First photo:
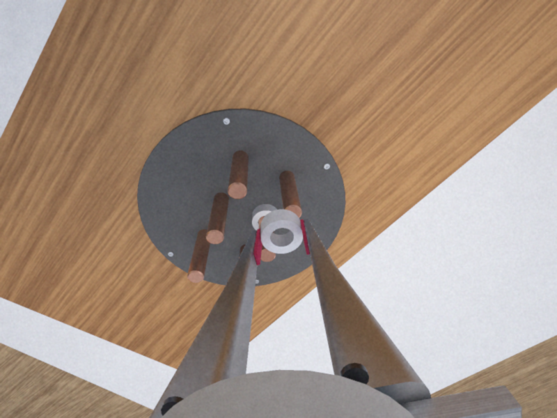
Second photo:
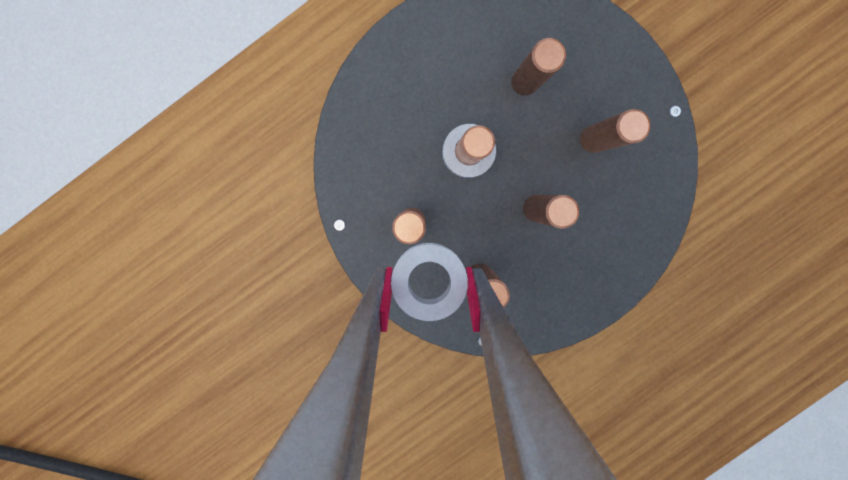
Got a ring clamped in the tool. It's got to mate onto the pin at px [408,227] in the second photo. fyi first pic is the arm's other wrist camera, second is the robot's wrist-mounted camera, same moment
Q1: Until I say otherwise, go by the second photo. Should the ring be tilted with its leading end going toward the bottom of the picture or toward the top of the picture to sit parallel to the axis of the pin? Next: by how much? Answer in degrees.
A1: up, 1°
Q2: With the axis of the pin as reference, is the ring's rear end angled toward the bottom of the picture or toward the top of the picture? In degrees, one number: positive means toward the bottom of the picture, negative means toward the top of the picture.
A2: -1
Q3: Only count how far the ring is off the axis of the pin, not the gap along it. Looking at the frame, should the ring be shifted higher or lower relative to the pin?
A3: Higher
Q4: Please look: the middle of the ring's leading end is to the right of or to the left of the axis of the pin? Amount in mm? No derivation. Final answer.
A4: right, 7.1 mm
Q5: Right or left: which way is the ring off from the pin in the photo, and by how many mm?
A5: Right, 7.1 mm
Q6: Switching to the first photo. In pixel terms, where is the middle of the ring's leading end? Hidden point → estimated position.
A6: [280, 225]
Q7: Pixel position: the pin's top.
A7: [292, 213]
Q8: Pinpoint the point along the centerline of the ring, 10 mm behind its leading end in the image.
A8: [281, 236]
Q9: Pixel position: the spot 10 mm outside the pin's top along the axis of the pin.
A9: [294, 221]
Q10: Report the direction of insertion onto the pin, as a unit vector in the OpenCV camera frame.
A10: [-0.05, -0.53, 0.85]
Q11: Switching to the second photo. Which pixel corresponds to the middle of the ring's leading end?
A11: [429, 279]
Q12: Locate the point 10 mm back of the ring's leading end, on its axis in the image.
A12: [429, 282]
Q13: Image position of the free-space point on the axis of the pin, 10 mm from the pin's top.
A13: [408, 229]
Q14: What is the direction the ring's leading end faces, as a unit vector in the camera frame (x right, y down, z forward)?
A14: [0.00, -0.05, 1.00]
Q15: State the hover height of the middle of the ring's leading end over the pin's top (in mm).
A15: 31.9 mm
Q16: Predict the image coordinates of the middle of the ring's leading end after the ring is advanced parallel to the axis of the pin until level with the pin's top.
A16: [428, 267]
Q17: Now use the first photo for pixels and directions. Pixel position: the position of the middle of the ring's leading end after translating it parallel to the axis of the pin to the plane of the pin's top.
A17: [277, 197]
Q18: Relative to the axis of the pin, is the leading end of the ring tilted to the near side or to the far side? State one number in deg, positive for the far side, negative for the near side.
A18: -1
